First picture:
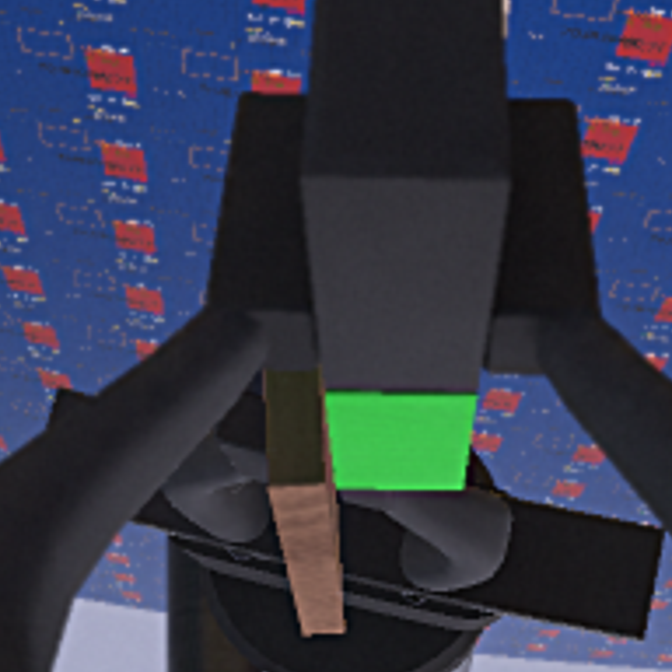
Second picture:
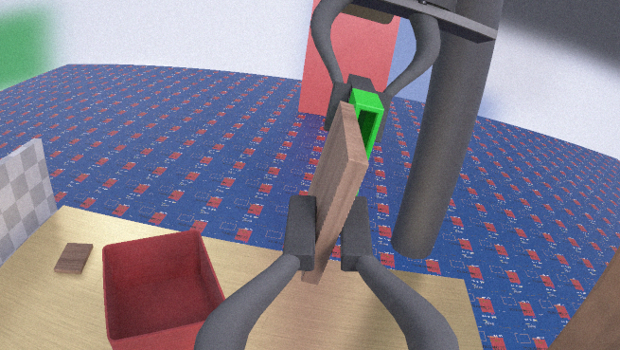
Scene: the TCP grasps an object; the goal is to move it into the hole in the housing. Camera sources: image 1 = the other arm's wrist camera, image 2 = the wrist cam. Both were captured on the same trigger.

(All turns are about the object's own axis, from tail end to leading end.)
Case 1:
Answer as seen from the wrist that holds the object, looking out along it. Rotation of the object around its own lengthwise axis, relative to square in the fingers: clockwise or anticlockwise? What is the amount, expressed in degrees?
18 degrees clockwise
